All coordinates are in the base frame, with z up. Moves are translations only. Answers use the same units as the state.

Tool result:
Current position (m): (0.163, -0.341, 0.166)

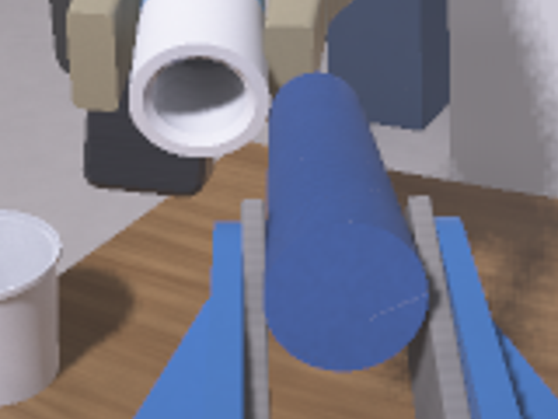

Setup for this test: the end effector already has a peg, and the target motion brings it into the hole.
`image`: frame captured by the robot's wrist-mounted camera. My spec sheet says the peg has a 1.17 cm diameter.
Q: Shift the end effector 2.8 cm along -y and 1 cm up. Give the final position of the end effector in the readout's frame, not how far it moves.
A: (0.163, -0.369, 0.176)
